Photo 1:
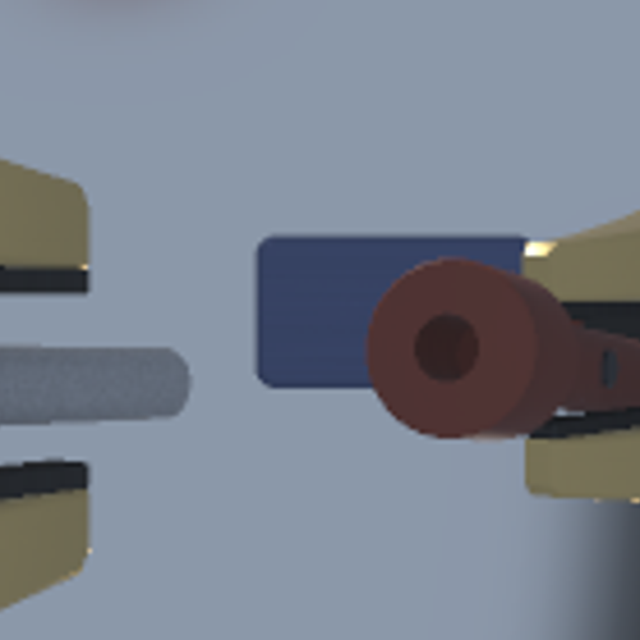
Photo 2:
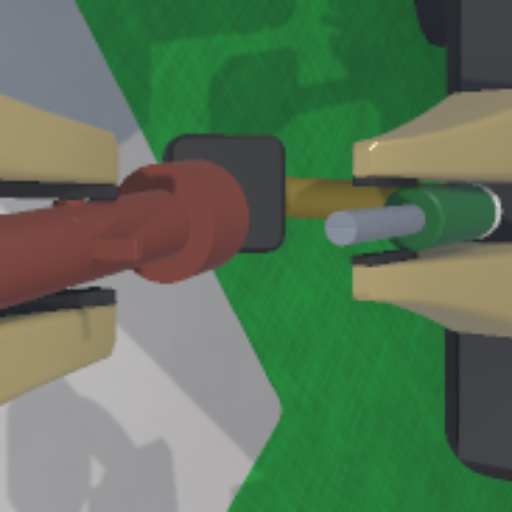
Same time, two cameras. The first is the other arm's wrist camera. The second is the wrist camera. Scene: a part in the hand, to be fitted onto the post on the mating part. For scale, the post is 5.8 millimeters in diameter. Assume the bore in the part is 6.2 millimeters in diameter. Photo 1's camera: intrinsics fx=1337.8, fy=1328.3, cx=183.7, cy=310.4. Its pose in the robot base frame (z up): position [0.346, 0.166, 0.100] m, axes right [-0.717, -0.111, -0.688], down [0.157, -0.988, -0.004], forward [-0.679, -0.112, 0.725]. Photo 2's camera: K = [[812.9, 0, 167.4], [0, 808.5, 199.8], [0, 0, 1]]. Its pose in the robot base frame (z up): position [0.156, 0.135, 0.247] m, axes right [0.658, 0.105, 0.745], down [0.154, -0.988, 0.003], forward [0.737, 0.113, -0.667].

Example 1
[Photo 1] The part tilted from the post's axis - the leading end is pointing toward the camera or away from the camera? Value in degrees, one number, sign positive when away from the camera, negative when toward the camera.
-7
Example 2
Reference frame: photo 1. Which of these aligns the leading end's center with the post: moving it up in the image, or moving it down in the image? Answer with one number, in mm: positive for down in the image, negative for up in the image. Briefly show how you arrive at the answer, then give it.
Leading end at x=446, y=347, post at x=164, y=383
Gap along the axis ≈ 26.2 mm
Pushed straight on, it lands at x=261, y=345
Its miss has a component of 37.5 px up in the image
Scale that way ≈ 12.77 px/mm
Offset = 37.5 / 12.77 = 2.9 mm
Final answer: 2.9
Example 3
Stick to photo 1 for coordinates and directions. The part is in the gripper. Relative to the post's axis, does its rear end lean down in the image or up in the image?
down
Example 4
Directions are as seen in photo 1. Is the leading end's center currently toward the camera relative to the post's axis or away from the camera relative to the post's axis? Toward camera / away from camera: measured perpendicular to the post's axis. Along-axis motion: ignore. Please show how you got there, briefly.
Photo 1: leading end at x=446, y=347, post at x=164, y=383
Photo 2: leading end at x=198, y=215, post at x=340, y=228
Let g be the gap along the axis, d the offset away from photo 1's camera, and s the offset downward in photo 1
s ≈ -2.9 mm
In photo 1 it looks 25.4 mm out along the axis: 0.69 g - 0.73 d - 0.01 s = 25.4
In photo 2 it looks 20.0 mm out along the axis: 0.44 g - 0.88 d + 0.16 s = 20.0
Solving: g = 25.8 mm, d = -10.3 mm
Final answer: toward
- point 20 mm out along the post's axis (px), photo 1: x=314, y=380
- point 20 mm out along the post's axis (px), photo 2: x=279, y=236
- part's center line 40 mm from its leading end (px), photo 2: x=18, y=257
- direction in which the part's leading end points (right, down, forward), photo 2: [0.51, -0.10, 0.86]
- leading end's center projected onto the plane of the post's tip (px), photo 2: x=287, y=208
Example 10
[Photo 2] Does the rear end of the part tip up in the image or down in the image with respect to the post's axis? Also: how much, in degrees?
down, 4°
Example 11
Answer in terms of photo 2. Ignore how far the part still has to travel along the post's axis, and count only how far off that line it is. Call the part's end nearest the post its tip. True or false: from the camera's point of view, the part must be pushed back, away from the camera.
False
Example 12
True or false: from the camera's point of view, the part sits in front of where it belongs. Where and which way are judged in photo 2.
False
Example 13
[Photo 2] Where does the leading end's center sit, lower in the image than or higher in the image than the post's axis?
higher
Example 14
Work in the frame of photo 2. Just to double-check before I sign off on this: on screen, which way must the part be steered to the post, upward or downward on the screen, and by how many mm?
Downward, 4.3 mm
